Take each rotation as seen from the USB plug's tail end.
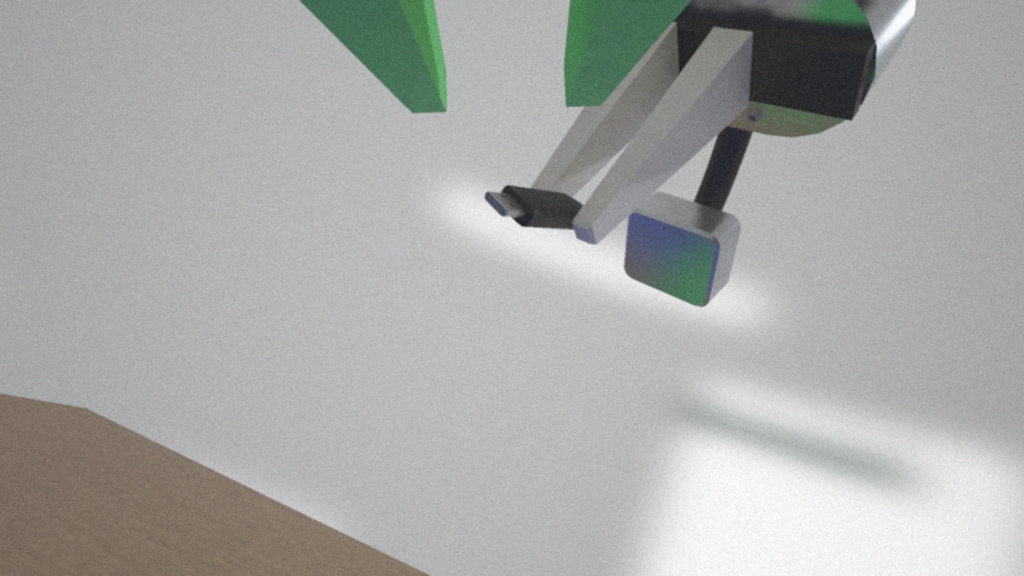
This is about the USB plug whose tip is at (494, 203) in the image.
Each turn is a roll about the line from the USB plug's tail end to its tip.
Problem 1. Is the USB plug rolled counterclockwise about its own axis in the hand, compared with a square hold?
yes
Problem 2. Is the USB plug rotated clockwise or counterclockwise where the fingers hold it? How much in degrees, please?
counterclockwise, 19 deg
